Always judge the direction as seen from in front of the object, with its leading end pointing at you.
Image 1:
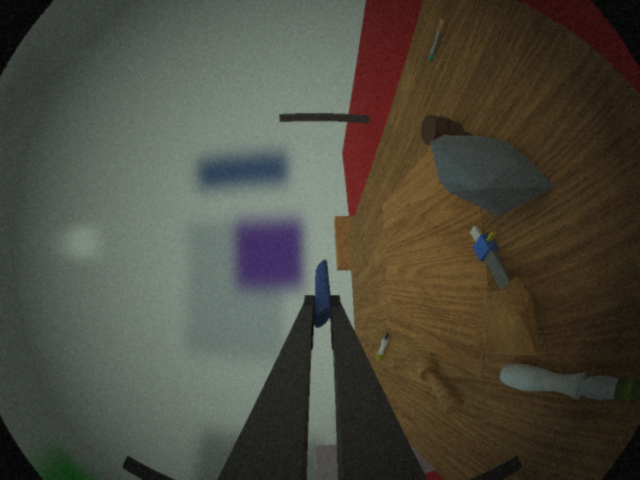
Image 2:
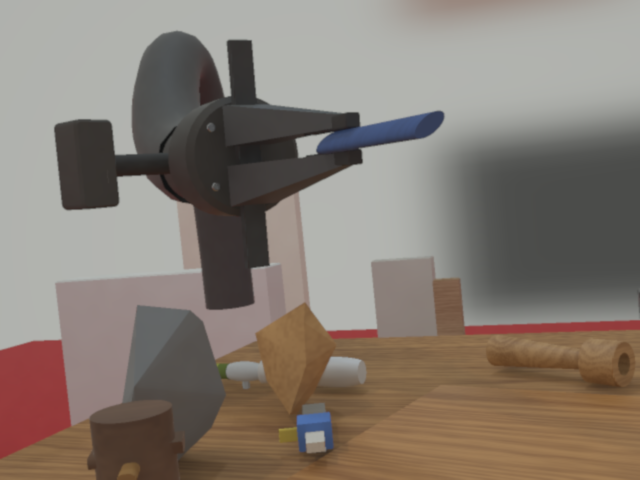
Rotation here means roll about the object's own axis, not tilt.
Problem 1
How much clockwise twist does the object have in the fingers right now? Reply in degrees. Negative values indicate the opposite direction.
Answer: -29
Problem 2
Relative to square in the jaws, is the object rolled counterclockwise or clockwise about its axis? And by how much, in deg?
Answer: 29° counterclockwise
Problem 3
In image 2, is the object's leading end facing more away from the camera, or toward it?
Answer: toward
